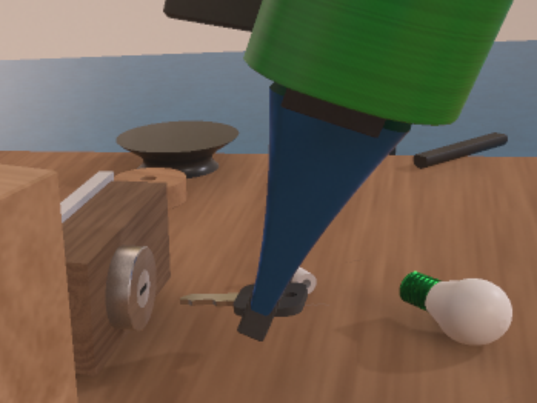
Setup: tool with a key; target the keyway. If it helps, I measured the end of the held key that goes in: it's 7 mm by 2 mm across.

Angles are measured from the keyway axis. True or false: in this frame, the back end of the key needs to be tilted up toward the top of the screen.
False

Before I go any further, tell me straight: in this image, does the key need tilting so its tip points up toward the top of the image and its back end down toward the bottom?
Yes

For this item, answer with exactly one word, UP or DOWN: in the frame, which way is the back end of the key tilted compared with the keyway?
UP

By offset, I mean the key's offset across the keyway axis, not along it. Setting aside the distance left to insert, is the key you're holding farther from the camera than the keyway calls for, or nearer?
Farther

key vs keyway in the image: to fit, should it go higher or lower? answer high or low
high
